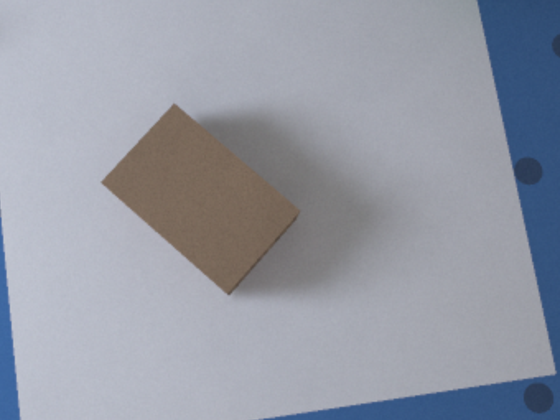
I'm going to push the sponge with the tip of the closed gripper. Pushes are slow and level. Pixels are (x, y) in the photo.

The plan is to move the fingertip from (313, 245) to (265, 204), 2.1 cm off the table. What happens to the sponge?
It slides, and turns counterclockwise by about 10° (seen from above).
